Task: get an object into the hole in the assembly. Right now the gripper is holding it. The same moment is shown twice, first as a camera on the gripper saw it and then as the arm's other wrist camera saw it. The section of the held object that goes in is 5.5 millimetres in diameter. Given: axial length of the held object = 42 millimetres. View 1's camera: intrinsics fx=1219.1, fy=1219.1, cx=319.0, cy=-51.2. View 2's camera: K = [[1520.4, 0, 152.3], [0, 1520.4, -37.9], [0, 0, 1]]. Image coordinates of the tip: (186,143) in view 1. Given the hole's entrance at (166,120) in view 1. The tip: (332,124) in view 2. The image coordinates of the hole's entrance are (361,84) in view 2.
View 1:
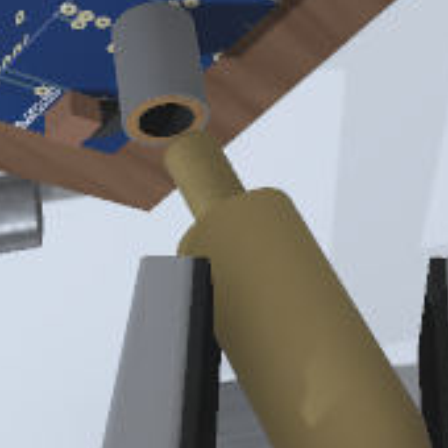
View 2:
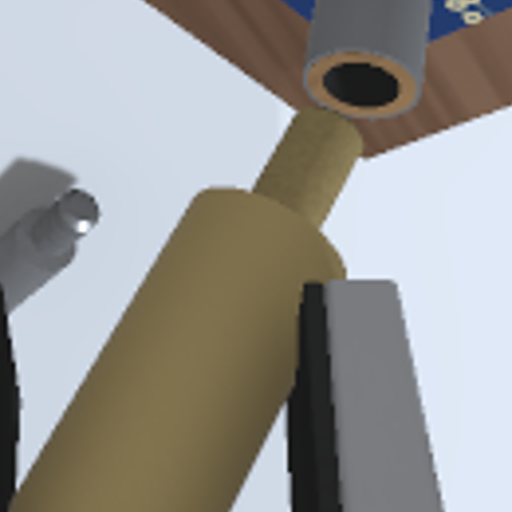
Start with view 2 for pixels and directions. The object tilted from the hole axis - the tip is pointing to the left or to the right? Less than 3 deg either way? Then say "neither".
Right
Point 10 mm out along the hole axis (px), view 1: (178,205)
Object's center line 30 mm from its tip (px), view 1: (334,408)
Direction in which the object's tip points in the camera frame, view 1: [-0.48, -0.64, 0.60]
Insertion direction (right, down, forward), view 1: [-0.20, -0.71, 0.67]
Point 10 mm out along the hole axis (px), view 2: (344,201)
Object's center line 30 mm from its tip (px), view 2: (133,485)
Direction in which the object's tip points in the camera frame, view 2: [0.48, -0.68, 0.55]
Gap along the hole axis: 4 mm
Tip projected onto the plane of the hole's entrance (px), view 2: (339,85)
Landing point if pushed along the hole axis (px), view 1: (181,114)
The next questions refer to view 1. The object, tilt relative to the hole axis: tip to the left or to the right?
Left
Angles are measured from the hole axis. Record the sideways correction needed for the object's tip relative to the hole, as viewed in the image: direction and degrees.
Right, 16.9°
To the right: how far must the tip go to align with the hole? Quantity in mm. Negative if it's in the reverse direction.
-2
